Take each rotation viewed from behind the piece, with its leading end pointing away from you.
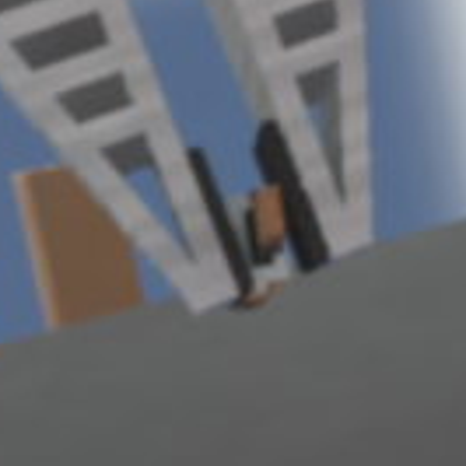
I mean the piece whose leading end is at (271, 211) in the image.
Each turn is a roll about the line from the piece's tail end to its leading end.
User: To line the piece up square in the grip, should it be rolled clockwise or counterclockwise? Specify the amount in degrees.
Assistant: clockwise, 12°
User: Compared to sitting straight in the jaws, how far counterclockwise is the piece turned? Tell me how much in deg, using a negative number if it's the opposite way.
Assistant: 12
